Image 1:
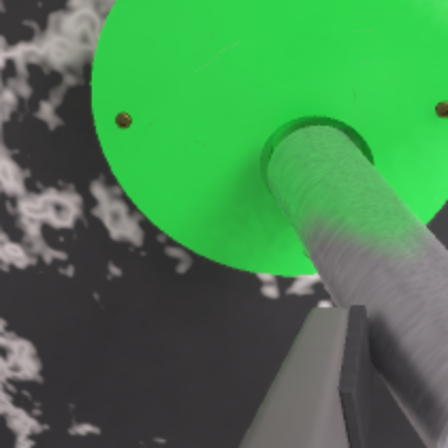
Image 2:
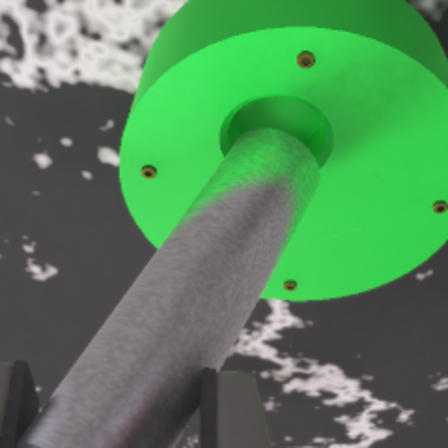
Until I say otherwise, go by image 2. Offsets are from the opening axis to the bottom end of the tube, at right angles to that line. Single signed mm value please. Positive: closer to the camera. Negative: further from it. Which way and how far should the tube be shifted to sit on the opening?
3.0
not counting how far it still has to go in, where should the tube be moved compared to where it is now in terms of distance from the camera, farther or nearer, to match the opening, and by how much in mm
nearer, 3.0 mm
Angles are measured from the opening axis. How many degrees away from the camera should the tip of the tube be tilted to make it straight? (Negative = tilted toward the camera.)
-2°
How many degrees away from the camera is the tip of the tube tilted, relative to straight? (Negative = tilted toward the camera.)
2°
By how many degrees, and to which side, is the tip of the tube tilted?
20° to the right
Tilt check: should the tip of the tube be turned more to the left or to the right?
left
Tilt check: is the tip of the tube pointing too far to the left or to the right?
right
